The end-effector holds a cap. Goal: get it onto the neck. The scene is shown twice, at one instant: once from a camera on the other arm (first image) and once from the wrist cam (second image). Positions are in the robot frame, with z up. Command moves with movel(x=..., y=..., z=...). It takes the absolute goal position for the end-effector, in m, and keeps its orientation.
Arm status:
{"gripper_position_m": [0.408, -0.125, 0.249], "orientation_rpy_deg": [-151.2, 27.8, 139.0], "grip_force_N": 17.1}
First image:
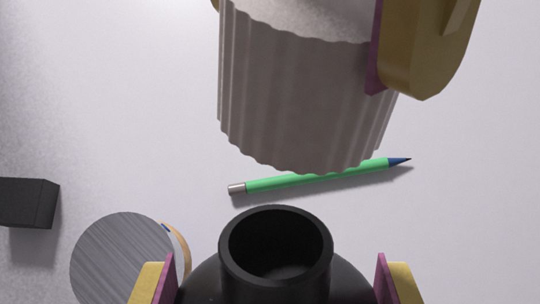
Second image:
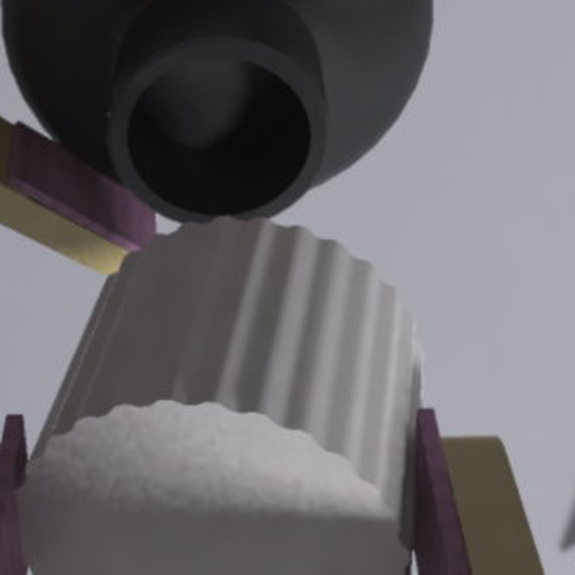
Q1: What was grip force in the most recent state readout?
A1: 17.1 N

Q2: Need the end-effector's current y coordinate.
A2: -0.125 m
